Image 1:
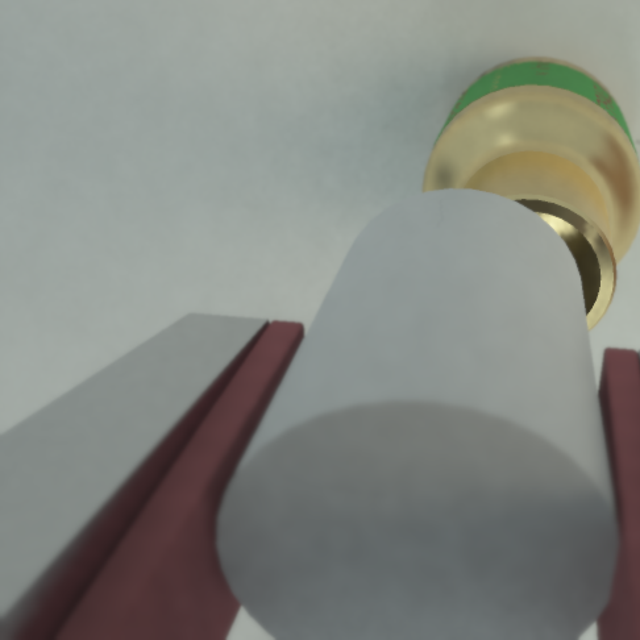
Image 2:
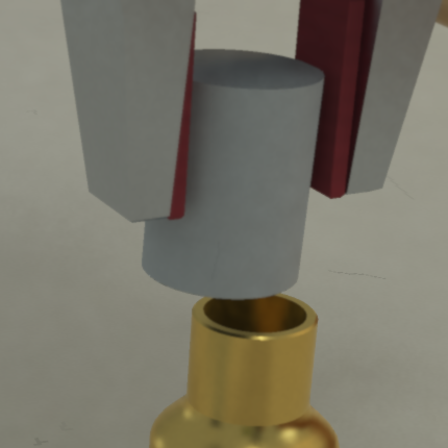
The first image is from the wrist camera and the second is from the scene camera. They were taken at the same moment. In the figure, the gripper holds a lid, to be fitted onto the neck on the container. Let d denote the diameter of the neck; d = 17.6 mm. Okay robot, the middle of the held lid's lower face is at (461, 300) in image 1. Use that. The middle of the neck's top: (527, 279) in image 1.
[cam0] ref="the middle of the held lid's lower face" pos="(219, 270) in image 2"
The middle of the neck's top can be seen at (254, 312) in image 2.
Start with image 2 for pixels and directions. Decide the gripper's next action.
Move the lid 5 mm right and 2 mm farther from the camera. Then push it straight on.
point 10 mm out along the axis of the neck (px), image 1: (523, 334)
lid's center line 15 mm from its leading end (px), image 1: (444, 407)
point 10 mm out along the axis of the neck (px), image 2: (260, 244)
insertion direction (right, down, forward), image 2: [-0.02, 0.90, 0.43]
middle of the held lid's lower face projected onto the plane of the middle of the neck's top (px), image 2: (216, 315)
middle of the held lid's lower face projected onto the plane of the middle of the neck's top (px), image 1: (469, 266)
